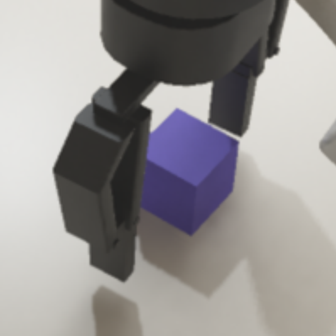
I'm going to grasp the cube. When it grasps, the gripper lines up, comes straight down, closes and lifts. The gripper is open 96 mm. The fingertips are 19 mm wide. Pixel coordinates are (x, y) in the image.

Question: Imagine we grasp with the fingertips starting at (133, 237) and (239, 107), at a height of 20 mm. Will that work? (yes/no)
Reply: yes
